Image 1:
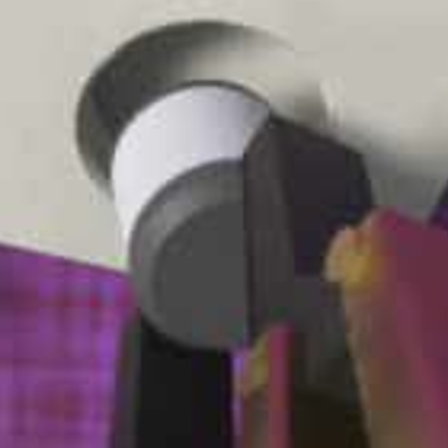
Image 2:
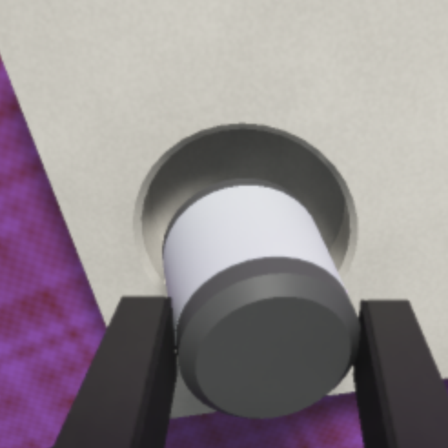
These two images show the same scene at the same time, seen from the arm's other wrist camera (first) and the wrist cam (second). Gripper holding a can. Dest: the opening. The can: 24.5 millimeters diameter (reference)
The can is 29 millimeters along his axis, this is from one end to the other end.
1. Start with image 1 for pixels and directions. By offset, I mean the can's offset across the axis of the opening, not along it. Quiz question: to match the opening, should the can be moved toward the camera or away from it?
Toward it

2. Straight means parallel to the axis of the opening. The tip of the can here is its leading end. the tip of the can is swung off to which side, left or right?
left

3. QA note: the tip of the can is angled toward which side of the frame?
Left

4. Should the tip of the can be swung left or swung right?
It should be swung right.

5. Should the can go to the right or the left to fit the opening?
It should go to the right.

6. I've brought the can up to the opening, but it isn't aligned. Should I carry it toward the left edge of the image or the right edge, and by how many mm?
The right edge, 1.0 mm

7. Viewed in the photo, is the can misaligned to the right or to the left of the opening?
Left

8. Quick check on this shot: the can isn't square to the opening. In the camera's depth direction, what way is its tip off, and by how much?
Away from the camera, 8°

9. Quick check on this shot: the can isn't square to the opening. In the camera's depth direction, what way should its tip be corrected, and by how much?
Toward the camera, 8°
